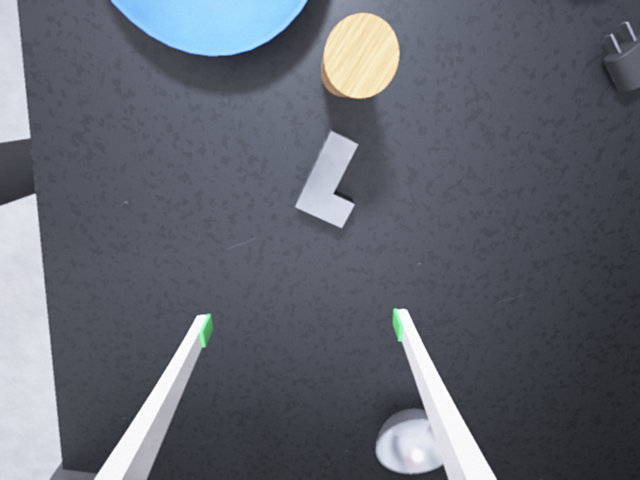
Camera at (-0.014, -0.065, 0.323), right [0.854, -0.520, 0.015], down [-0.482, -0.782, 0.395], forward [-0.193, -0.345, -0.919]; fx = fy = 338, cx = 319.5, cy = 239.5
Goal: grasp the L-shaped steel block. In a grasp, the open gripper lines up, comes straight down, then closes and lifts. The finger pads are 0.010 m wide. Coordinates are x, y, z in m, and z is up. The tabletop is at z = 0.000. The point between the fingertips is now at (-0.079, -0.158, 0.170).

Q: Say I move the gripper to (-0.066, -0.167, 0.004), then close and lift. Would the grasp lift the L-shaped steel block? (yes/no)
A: no

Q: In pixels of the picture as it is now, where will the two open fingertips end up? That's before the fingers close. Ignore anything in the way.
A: (274, 220) and (373, 217)

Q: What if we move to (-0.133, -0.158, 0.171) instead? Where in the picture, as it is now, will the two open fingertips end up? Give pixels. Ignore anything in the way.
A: (137, 363) and (310, 357)

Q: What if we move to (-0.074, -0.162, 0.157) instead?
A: (228, 308) and (398, 303)

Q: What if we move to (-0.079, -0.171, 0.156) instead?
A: (232, 322) and (397, 317)

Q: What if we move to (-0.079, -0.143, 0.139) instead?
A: (210, 273) and (371, 268)

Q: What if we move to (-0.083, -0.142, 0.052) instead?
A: (235, 225) and (351, 222)

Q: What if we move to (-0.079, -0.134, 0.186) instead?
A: (170, 307) and (378, 301)

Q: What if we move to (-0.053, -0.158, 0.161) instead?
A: (253, 290) and (430, 285)

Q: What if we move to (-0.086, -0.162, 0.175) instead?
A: (204, 338) and (387, 332)
